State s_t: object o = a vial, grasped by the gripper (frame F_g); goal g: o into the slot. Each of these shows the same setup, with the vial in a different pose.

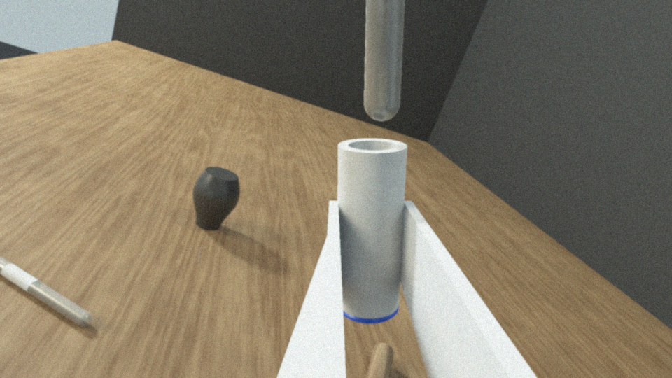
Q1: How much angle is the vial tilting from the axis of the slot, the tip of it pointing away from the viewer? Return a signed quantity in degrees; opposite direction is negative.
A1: 0
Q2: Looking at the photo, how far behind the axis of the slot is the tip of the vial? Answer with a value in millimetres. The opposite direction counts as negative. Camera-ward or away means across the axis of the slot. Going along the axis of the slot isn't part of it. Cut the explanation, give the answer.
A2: 3.2

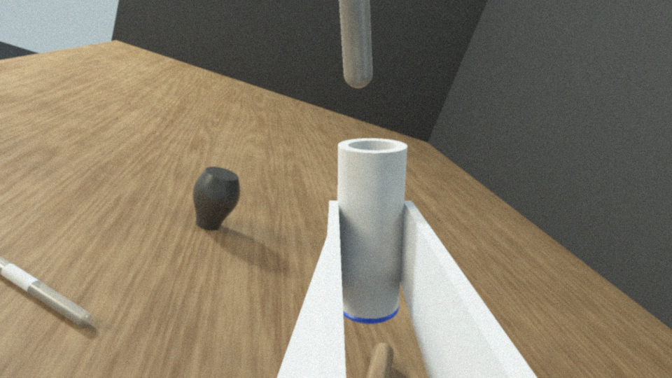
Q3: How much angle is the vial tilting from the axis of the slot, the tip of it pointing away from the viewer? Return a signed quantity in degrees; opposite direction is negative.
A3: 4
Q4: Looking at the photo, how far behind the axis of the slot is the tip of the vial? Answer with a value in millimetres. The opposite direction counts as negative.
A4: 31.7

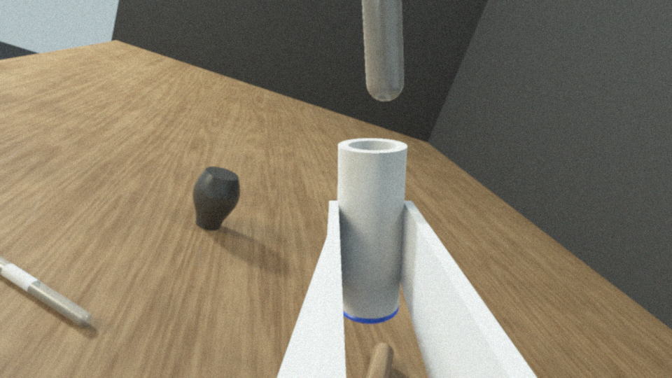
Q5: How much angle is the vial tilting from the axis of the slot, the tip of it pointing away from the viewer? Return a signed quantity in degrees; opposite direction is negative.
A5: -3
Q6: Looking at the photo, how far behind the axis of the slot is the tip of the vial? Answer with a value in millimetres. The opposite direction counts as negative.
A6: -0.6

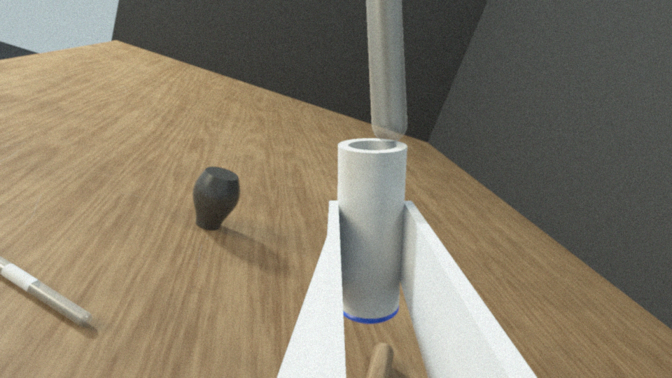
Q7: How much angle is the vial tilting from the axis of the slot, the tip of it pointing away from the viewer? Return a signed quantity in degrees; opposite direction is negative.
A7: -20
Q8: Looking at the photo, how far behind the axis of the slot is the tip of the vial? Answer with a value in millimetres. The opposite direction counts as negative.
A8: 2.2

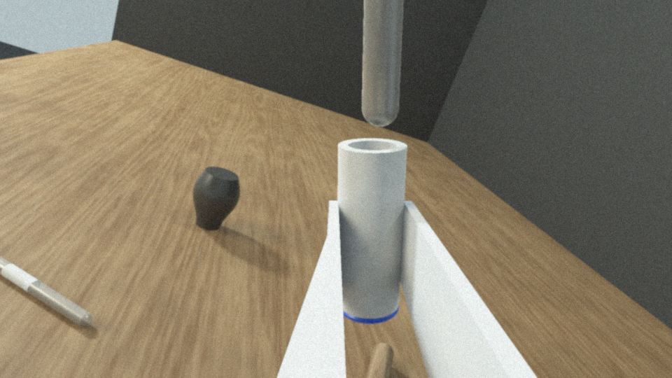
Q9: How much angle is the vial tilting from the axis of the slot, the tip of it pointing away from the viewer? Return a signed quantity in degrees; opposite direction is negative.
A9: 0
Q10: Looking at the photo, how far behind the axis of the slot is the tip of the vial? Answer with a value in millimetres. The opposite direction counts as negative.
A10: 0.2

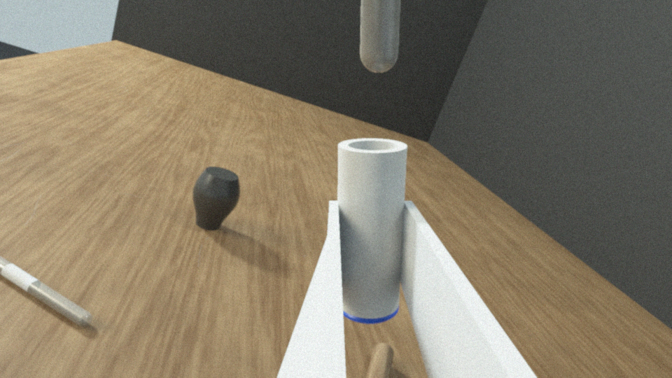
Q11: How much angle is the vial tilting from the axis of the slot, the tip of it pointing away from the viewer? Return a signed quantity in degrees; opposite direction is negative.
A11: 0
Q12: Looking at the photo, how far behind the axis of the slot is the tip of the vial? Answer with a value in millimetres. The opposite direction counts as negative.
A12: 0.2
